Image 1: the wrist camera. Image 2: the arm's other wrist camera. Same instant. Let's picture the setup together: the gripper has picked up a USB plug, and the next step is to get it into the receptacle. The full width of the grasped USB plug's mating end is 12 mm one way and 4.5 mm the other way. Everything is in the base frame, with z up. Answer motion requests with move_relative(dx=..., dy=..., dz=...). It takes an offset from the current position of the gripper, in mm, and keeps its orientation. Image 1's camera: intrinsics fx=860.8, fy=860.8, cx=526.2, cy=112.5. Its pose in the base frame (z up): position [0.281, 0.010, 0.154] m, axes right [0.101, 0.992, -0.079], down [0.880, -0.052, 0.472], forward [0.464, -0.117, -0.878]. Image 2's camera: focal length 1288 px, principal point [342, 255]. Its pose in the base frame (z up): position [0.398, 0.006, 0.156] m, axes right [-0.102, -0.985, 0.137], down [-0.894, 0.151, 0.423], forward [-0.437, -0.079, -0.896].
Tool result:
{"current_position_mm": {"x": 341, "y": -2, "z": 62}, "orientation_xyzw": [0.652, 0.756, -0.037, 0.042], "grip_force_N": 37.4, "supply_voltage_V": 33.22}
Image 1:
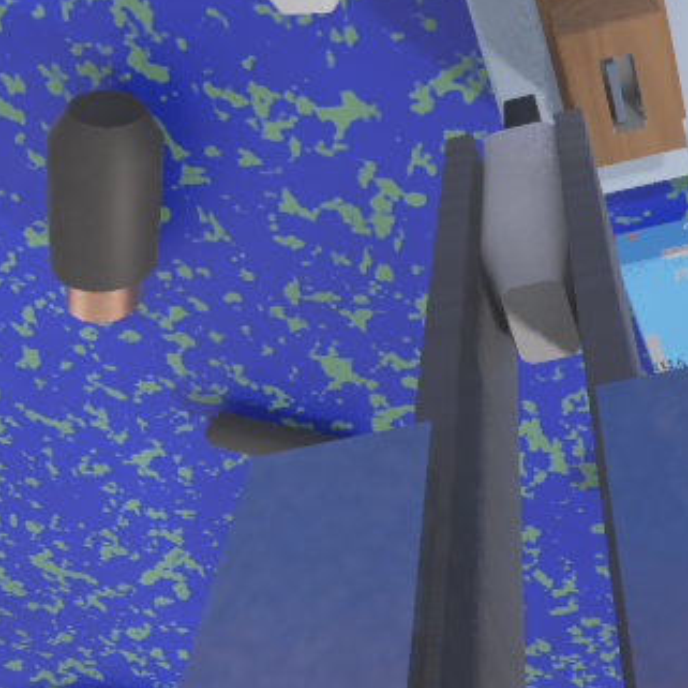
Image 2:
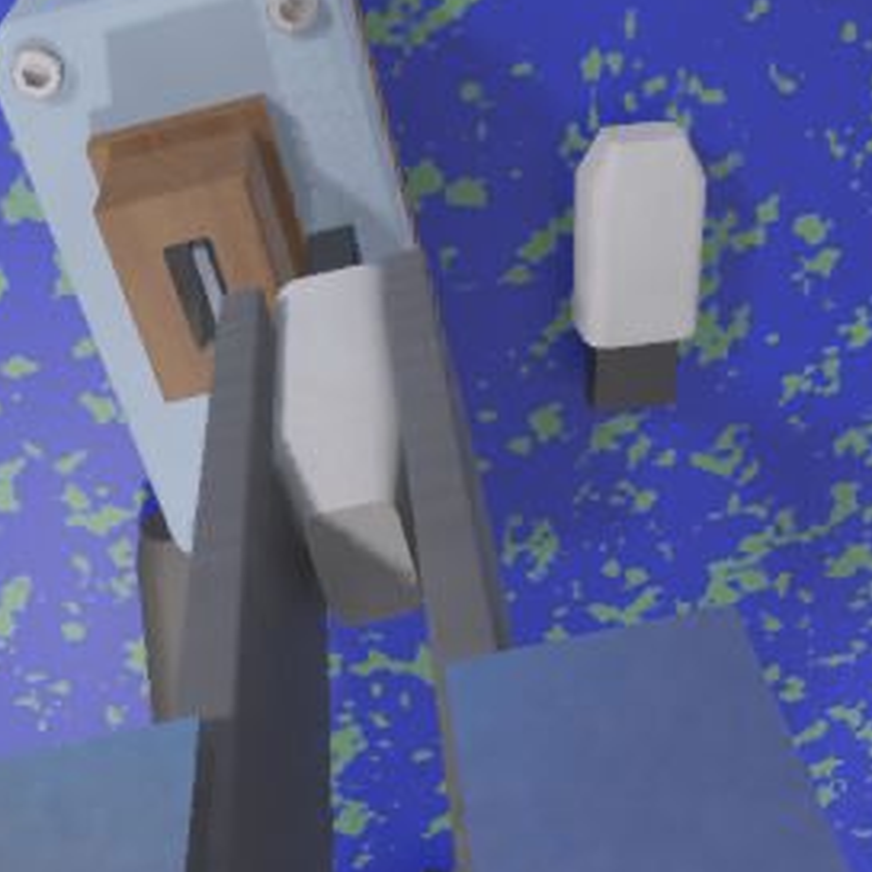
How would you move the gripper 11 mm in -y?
move_relative(dx=0, dy=-11, dz=0)
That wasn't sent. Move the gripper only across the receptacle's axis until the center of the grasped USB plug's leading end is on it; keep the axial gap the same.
move_relative(dx=-2, dy=14, dz=-2)
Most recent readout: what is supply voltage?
33.22 V
